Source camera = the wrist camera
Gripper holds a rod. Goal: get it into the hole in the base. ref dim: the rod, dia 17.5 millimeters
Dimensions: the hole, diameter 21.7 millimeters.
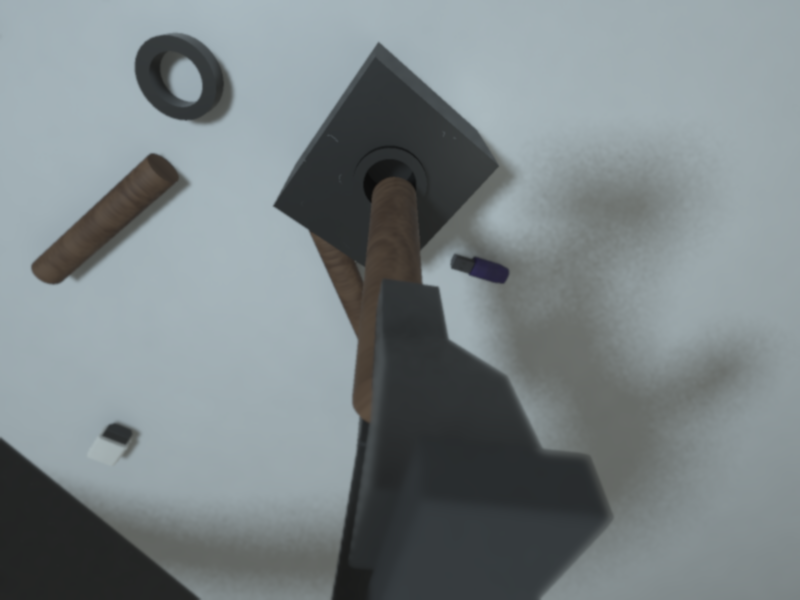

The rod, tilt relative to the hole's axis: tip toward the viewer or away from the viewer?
toward
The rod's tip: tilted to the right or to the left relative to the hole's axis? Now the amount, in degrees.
right, 0.8 degrees
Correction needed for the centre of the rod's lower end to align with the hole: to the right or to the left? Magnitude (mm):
left, 1.8 mm
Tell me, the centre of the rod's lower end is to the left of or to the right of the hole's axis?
right
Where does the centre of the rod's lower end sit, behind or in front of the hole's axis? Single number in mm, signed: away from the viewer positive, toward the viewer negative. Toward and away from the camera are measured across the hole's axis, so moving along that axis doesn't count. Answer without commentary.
3.4
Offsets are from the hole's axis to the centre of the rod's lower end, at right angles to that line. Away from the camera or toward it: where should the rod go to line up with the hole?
Toward it
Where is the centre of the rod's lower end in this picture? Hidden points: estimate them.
[394, 198]
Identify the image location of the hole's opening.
[389, 185]
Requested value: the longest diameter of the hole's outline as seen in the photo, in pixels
54 px
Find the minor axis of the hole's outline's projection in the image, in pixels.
52 px
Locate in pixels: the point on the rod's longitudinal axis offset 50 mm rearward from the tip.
[393, 267]
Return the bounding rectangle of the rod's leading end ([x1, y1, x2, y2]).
[372, 177, 416, 217]
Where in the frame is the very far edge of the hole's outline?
[390, 210]
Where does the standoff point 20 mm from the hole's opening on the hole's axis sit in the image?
[389, 205]
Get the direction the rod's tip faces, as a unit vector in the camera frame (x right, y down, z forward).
[0.00, -0.61, 0.80]
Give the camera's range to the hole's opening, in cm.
18.9 cm
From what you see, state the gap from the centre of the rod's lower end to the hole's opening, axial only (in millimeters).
4.6 mm
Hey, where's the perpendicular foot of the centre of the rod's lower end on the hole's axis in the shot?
[389, 189]
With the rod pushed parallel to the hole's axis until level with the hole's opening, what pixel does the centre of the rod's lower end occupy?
[394, 193]
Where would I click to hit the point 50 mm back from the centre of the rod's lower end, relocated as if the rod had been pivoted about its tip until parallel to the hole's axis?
[395, 259]
